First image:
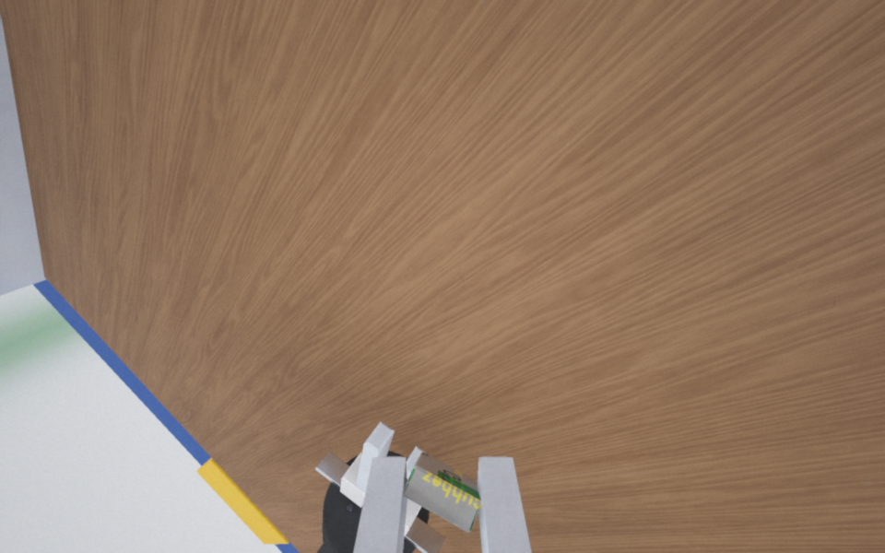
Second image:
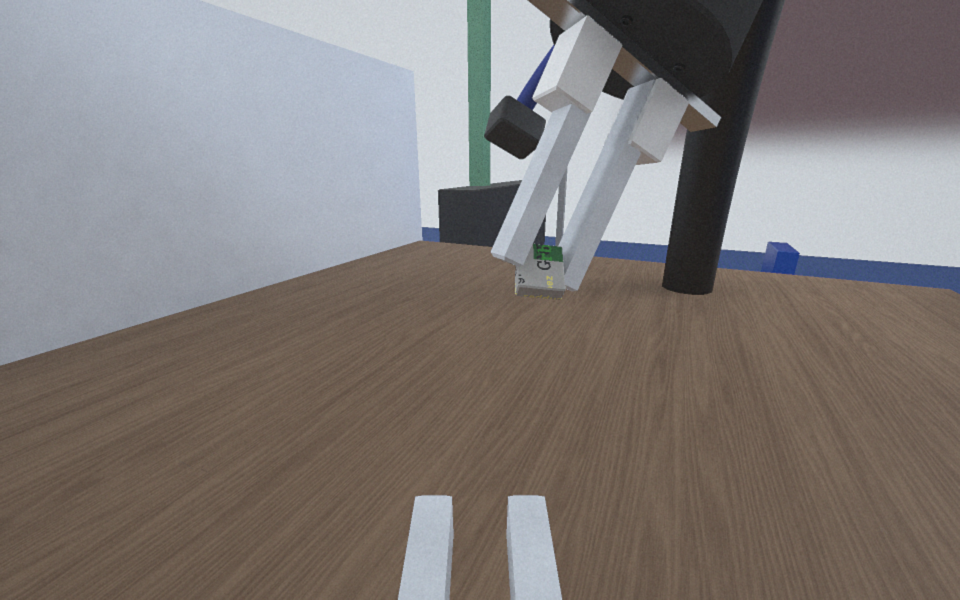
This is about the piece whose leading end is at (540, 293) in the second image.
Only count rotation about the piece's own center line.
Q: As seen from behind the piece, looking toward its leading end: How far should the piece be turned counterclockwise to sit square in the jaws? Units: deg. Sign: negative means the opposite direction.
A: 26
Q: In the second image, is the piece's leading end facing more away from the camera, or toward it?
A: Toward
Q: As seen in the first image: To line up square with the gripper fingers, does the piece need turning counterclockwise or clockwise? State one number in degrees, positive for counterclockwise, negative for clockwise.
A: 26
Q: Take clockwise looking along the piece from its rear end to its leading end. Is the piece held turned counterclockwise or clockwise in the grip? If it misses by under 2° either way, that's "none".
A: Clockwise
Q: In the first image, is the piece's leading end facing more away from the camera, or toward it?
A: Away
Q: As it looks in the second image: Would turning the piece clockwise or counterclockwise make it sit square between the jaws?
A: Clockwise
